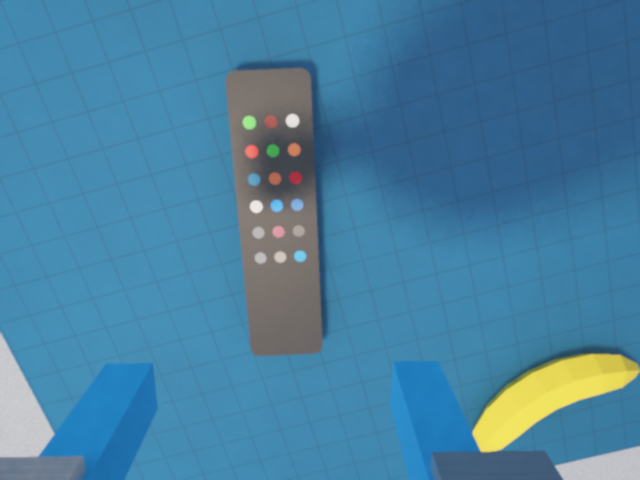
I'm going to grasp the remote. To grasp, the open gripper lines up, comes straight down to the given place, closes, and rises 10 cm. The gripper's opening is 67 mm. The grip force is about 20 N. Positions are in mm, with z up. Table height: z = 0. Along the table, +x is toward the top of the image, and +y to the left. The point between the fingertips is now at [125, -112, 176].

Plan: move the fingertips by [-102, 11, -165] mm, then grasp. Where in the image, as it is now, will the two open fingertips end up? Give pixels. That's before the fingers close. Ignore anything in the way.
[229, 372] and [328, 371]

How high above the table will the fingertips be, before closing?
11 mm

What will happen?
The fingers miss it, and close on air.

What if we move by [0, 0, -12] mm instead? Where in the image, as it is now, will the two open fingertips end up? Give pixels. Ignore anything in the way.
[167, 361] and [384, 360]

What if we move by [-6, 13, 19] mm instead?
[82, 449] and [349, 446]

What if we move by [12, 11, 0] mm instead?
[110, 345] and [352, 344]

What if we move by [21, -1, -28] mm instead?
[177, 279] and [381, 278]
